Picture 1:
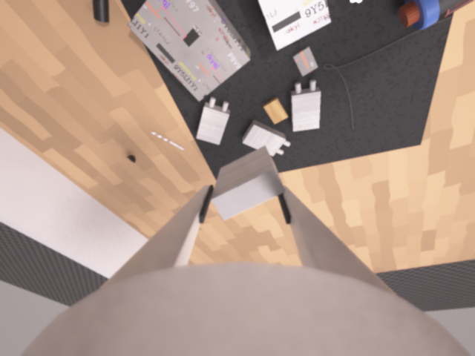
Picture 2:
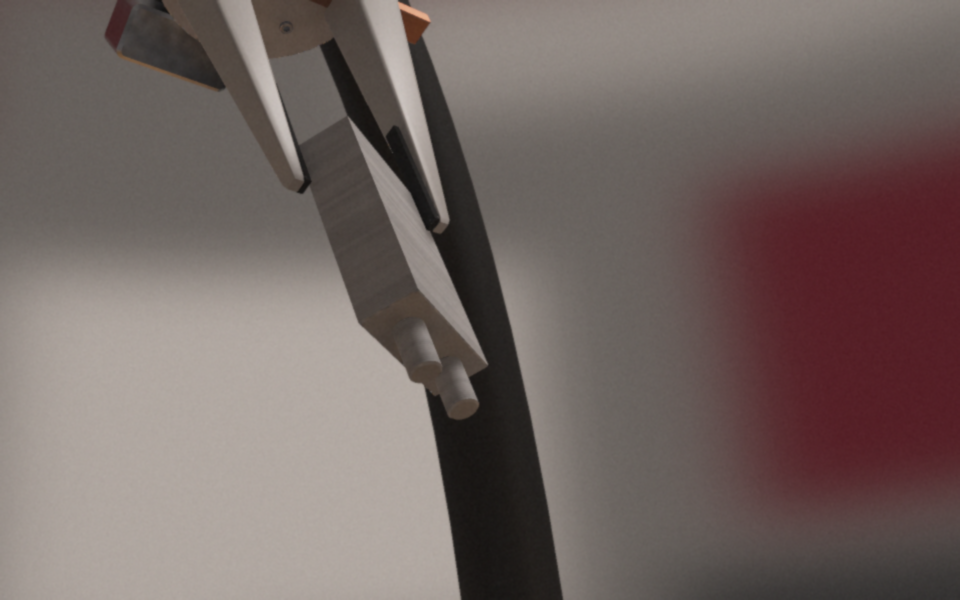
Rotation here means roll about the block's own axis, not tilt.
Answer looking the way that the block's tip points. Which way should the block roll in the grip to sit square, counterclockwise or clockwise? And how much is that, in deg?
28° clockwise
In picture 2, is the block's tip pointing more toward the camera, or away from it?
Toward
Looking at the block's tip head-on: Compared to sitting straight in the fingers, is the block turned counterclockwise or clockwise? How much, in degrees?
28° clockwise
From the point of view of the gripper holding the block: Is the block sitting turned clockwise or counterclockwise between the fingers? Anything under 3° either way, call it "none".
Counterclockwise
